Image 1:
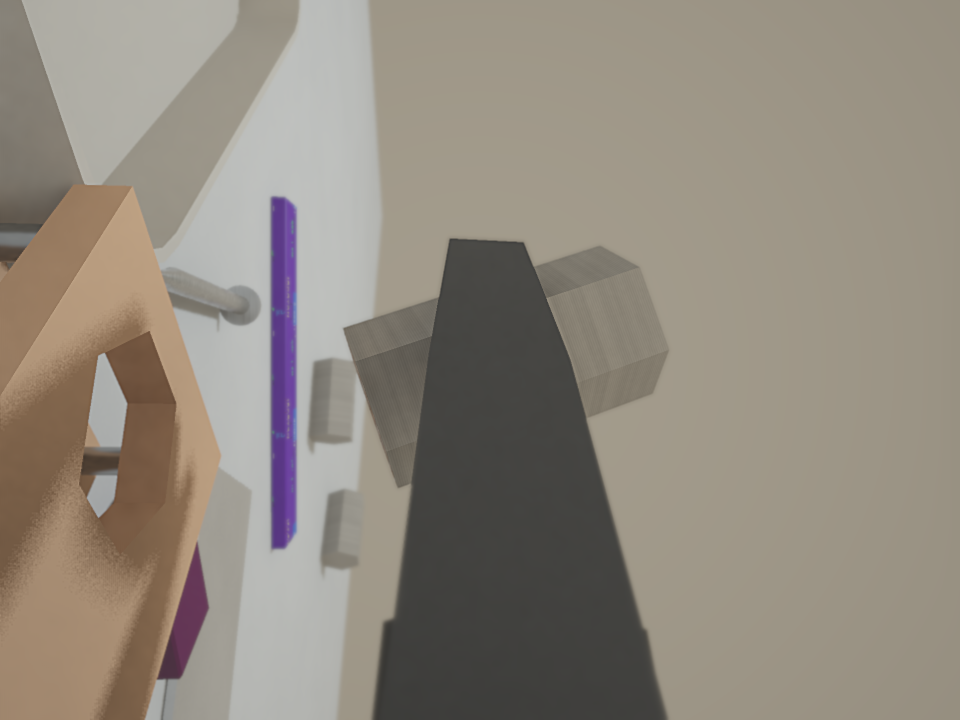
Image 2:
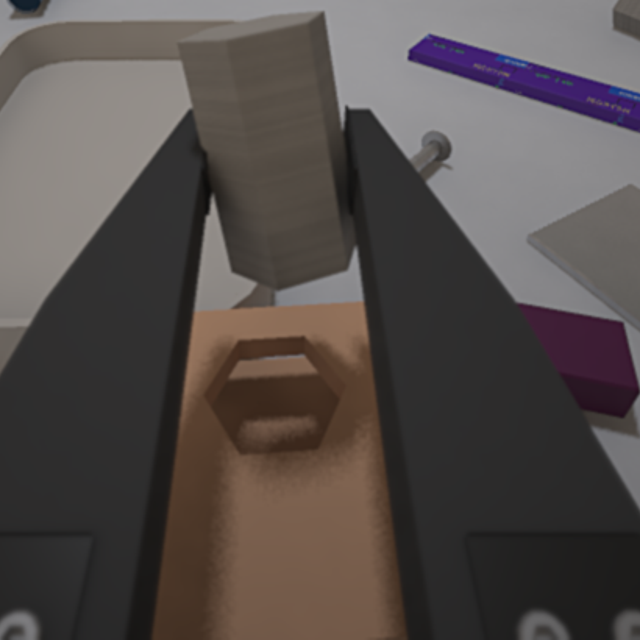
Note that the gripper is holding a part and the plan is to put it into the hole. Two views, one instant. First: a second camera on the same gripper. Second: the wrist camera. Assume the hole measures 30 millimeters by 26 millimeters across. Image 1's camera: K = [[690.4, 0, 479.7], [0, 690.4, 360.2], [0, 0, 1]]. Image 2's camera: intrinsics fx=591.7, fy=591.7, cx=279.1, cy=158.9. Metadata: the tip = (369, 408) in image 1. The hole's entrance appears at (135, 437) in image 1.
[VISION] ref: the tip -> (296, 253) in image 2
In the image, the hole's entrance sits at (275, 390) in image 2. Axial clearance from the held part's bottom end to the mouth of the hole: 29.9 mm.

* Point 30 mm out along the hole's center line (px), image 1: (363, 438)
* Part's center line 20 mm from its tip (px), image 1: (492, 365)
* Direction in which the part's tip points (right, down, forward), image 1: [-0.93, 0.32, -0.19]
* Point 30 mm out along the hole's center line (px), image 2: (273, 296)
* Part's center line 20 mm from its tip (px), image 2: (277, 157)
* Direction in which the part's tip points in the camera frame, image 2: [0.18, 0.93, 0.32]
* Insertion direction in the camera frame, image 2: [0.01, 0.79, 0.61]
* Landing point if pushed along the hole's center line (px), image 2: (295, 347)
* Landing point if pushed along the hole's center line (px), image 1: (167, 406)

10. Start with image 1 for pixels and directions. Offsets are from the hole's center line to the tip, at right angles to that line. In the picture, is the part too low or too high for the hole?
It's too high in the picture.

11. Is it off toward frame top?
Yes

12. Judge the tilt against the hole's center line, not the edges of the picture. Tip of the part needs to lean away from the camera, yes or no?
Yes

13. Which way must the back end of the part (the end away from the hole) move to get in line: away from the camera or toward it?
Toward it

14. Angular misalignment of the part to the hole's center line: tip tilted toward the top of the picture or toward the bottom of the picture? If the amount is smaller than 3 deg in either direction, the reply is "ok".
Down

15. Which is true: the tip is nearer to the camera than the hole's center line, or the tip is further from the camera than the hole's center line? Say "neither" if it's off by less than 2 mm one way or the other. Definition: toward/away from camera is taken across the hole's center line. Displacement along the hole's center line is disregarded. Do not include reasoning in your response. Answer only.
Further

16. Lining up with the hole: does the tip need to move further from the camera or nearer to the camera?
Nearer

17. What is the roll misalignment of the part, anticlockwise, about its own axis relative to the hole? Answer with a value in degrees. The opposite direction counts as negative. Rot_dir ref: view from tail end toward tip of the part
12
